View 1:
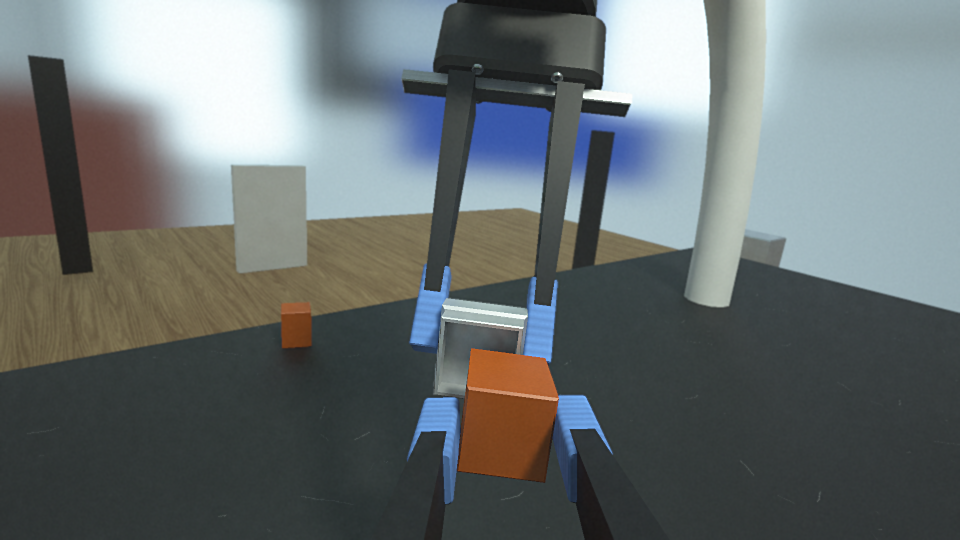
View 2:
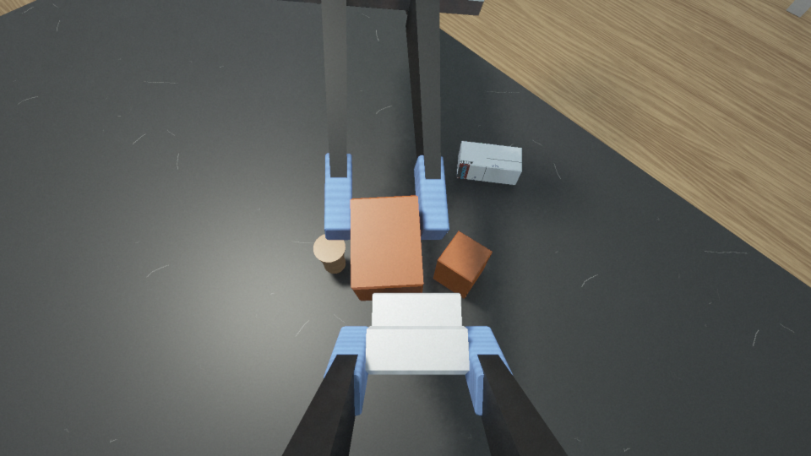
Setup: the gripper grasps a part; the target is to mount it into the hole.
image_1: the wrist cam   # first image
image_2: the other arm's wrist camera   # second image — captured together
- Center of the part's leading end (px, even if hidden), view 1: (503, 387)
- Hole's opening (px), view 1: (477, 361)
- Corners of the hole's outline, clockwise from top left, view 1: (445, 321), (519, 331), (509, 401), (437, 391)
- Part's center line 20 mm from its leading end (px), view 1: (505, 414)
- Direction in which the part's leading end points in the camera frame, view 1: [0.02, -0.16, 0.99]
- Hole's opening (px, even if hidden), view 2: (415, 299)
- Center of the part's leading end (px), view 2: (389, 294)
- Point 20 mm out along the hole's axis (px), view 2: (415, 243)
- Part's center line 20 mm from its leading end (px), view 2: (387, 241)
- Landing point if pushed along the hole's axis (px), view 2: (389, 302)
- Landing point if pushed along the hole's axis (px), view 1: (503, 384)
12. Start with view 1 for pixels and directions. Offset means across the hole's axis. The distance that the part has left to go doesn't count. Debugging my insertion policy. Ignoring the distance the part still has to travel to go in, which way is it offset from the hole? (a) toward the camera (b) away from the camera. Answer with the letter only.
b
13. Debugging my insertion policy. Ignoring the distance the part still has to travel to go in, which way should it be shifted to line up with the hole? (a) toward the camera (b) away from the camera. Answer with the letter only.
a
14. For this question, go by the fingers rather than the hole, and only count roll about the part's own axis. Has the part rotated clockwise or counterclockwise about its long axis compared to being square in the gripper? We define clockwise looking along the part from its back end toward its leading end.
Clockwise
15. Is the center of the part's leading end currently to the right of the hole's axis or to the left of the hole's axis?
Right
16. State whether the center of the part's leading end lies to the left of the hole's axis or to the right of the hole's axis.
Right
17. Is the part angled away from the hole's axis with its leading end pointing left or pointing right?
Left
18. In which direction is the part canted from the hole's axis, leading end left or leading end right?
Left
